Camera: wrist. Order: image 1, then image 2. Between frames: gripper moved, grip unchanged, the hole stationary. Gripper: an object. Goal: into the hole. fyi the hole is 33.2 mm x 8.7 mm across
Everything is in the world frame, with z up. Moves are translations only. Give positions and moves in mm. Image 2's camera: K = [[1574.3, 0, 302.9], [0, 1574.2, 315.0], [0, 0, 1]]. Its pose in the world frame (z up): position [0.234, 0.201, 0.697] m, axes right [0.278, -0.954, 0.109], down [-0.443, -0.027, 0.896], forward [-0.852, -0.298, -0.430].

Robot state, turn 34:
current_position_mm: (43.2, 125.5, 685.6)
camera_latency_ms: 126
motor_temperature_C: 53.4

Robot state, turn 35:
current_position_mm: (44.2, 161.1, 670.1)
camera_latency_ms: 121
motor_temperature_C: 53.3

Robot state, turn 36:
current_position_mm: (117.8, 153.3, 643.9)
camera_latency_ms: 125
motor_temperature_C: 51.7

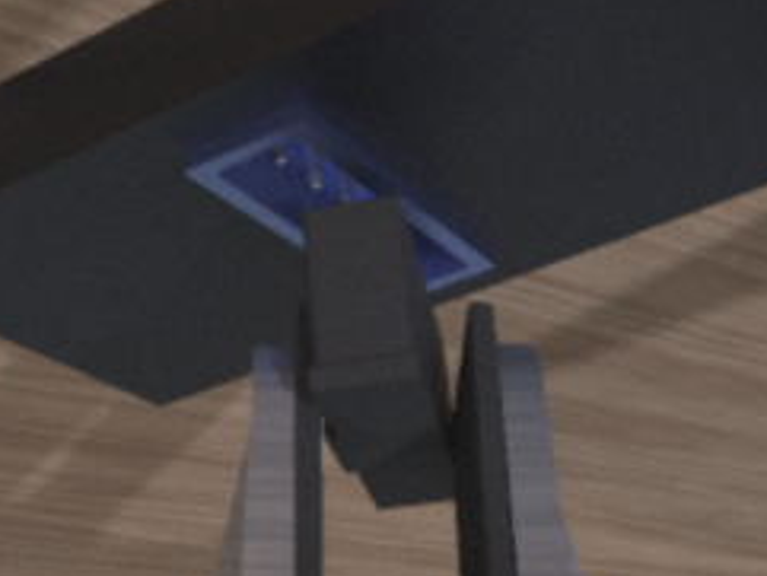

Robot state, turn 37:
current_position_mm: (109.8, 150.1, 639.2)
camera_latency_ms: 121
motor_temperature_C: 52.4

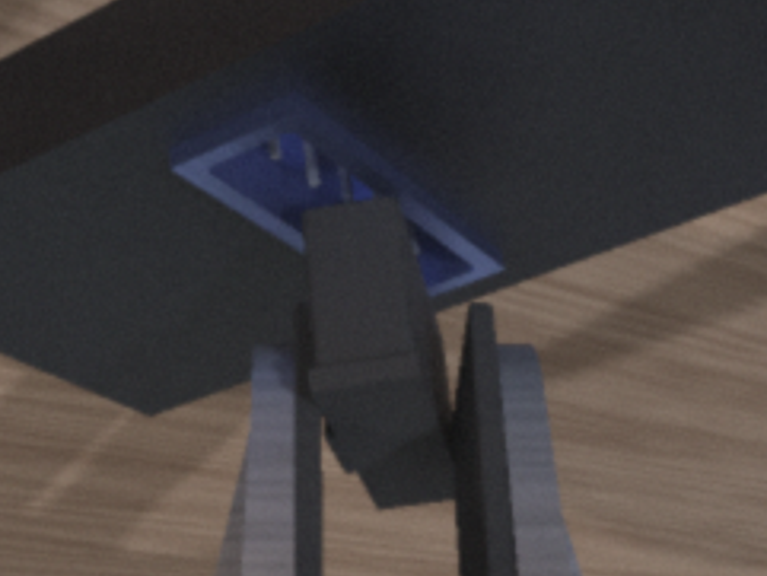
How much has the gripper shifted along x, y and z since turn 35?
(65.6, -11.0, -30.9)

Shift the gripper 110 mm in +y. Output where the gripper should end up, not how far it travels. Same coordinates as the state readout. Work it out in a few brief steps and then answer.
Now at (109.8, 150.1, 639.2)
Move by (0.0, 110.0, 0.0)
x: 109.8 + 0.0 = 109.8
y: 150.1 + 110.0 = 260.1
z: 639.2 + 0.0 = 639.2
Answer: (109.8, 260.1, 639.2)
